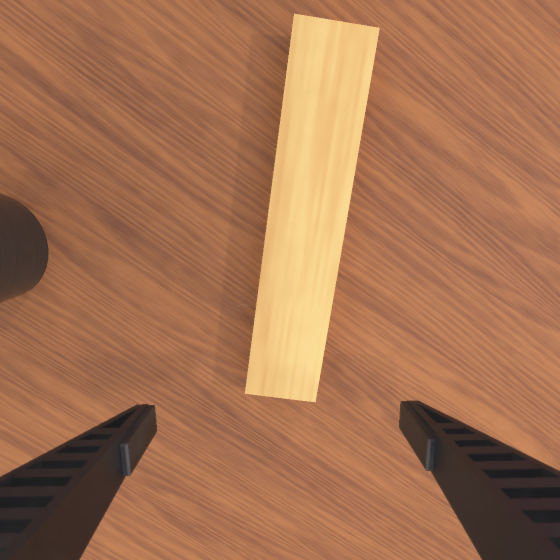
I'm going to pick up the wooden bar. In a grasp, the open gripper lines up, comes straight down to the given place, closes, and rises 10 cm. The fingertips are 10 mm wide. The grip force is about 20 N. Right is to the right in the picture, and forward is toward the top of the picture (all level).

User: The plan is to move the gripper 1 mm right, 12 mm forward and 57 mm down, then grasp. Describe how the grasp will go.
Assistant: It's held firmly, and lifts cleanly.

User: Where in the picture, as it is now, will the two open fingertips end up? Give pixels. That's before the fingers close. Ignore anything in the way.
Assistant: (201, 327) and (357, 325)
